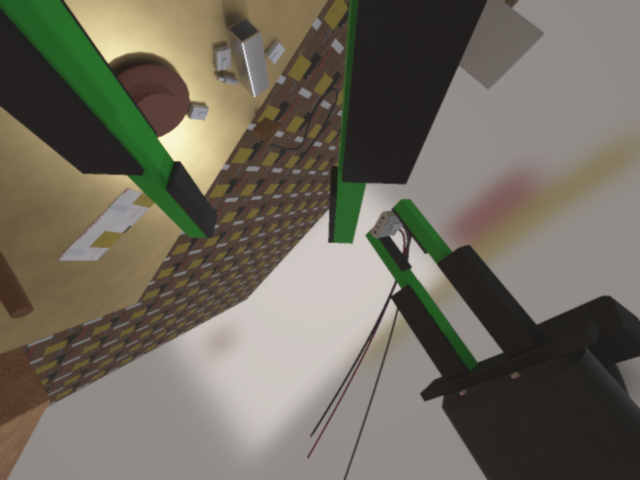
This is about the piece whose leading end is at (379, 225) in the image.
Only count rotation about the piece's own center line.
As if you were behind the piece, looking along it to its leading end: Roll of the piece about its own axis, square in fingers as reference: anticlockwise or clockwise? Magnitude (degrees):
clockwise, 15.0°

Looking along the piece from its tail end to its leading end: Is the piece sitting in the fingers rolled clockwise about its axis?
yes

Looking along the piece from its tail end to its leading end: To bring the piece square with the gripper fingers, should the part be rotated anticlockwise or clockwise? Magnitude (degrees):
anticlockwise, 15.0°
